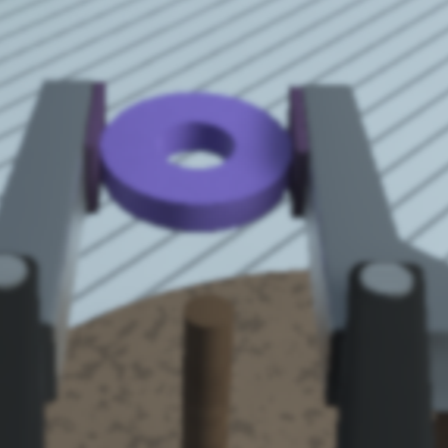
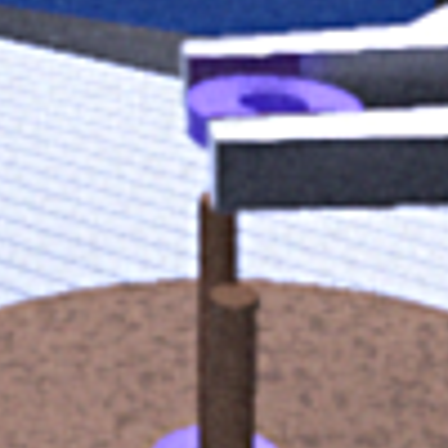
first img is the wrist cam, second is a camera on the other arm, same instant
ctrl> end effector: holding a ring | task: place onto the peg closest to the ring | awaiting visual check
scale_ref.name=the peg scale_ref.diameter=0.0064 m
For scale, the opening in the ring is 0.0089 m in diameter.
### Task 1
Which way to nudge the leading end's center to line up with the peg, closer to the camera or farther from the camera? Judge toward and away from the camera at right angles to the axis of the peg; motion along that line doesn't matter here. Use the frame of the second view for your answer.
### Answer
Farther
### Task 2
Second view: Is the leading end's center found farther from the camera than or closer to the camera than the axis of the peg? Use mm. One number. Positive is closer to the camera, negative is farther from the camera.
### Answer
1.5
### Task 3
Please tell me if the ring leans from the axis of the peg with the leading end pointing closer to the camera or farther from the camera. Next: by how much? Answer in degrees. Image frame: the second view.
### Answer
Closer, 1.1°
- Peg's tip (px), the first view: (208, 310)
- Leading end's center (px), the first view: (195, 175)
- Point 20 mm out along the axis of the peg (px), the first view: (212, 179)
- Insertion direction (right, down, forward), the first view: [-0.02, 0.85, 0.52]
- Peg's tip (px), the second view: (234, 294)
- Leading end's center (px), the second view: (270, 136)
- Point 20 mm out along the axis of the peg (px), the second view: (237, 154)
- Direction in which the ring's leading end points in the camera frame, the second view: [-0.03, 0.93, 0.37]
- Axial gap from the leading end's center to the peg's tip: 23.2 mm
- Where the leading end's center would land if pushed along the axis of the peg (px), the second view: (266, 301)
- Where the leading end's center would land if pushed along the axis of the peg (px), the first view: (191, 329)
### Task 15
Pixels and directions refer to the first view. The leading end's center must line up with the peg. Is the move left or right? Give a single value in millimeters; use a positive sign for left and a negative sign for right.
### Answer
-2.1
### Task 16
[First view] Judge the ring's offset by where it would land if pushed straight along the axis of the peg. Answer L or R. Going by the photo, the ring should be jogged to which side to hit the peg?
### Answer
R
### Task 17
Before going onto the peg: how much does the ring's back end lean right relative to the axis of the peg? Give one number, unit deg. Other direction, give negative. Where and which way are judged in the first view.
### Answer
0.6
